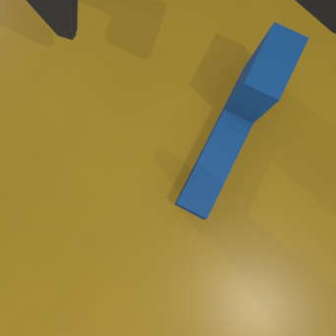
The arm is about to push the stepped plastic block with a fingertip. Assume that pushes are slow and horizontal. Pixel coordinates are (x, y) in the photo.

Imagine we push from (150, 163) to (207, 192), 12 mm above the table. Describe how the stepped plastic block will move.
It slides, and turns counterclockwise by about 15° (seen from above).
